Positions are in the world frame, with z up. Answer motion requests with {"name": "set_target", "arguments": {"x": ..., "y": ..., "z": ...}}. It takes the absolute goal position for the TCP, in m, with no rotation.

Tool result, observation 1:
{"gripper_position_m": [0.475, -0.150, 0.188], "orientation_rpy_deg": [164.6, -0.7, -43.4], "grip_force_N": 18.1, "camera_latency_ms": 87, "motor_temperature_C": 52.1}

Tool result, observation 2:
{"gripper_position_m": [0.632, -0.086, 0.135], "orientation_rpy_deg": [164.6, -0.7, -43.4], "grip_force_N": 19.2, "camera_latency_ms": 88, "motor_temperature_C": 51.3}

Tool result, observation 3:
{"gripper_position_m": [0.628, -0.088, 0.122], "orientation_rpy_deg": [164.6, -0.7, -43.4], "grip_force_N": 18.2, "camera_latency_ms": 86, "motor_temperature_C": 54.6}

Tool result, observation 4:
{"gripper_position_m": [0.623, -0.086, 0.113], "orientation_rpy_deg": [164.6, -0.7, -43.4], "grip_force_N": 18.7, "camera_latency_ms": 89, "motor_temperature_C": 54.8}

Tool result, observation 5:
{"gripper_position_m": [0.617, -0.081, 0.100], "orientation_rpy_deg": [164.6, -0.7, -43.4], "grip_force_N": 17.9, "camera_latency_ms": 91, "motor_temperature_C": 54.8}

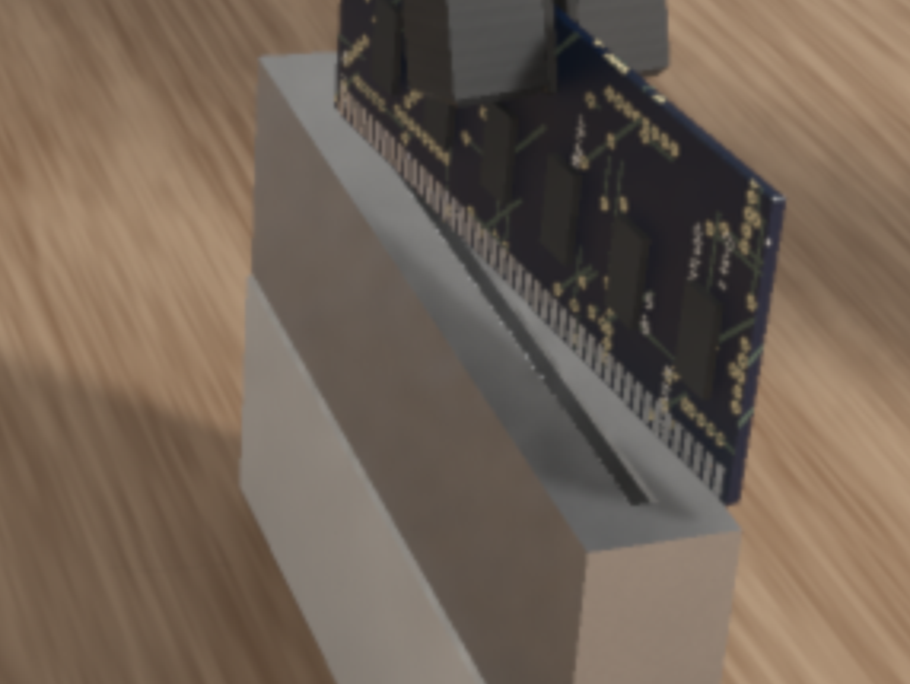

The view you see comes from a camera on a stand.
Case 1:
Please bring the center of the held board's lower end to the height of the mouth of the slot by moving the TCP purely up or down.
{"name": "set_target", "arguments": {"x": 0.617, "y": -0.081, "z": 0.096}}
